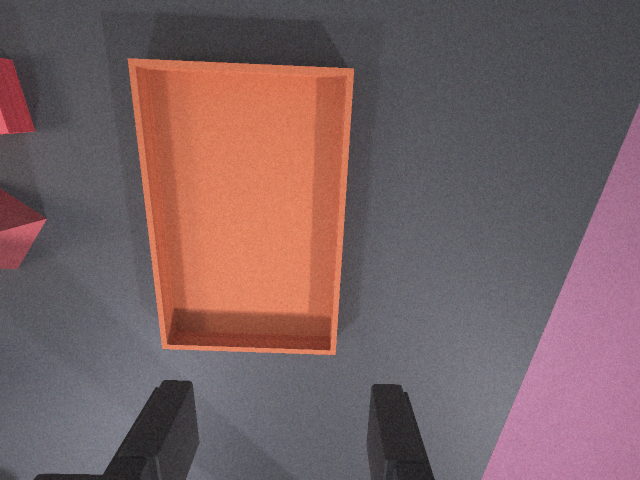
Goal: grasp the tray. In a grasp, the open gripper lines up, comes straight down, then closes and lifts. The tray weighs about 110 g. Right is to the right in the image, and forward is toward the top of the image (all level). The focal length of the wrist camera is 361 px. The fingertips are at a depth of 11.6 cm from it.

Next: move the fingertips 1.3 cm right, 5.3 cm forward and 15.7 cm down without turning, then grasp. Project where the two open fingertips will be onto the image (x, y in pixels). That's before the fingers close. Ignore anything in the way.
(281, 173) and (362, 175)

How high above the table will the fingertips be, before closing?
0.5 cm

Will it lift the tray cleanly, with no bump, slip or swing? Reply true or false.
true
